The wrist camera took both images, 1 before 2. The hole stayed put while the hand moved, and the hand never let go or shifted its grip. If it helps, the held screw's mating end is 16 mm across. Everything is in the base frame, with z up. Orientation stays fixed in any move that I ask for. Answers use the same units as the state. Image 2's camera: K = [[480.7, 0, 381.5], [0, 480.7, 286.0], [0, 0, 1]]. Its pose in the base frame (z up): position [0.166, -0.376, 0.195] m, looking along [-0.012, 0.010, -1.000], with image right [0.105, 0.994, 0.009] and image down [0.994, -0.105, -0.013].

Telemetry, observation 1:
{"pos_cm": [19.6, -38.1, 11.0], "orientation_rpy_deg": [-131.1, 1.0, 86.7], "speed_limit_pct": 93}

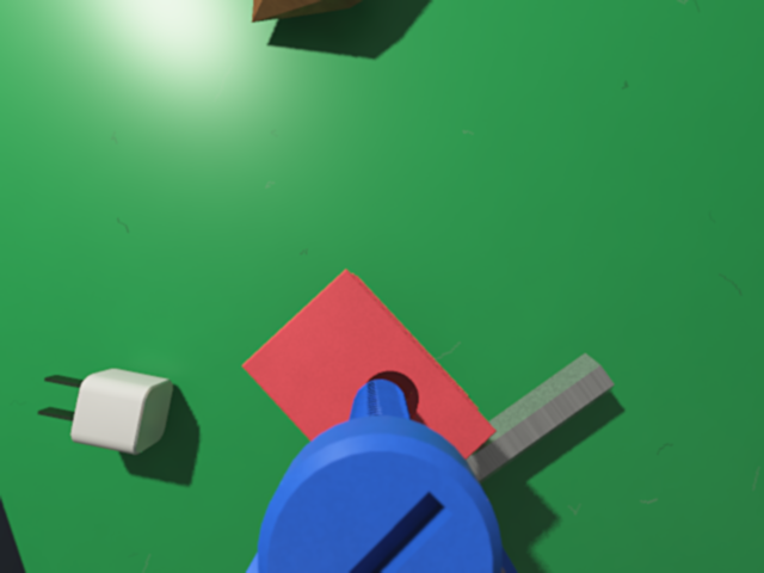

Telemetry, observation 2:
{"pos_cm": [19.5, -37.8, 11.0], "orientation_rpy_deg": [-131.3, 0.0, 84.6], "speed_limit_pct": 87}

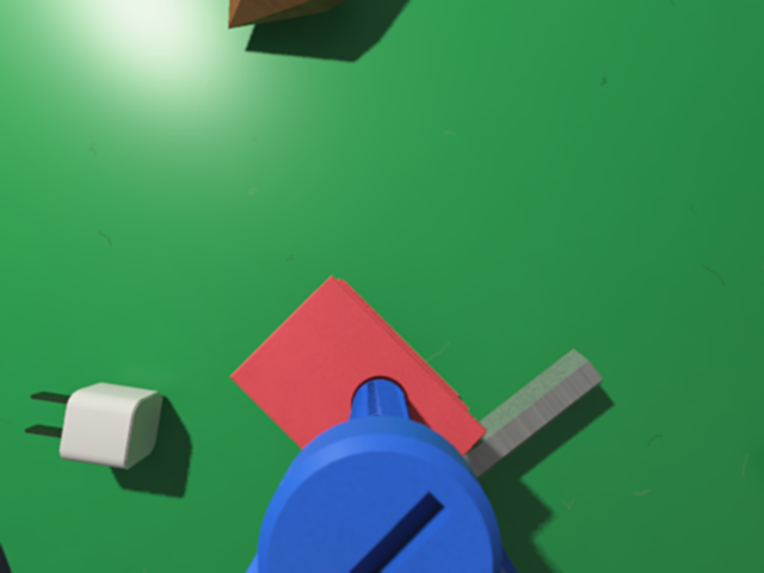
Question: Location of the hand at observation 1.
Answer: [19.6, -38.1, 11.0]

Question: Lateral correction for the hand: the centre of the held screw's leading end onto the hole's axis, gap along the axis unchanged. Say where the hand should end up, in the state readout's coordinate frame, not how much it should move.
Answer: [19.5, -37.8, 11.0]

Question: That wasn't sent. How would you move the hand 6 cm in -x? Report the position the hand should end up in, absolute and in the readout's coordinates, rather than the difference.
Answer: [13.5, -37.8, 11.0]
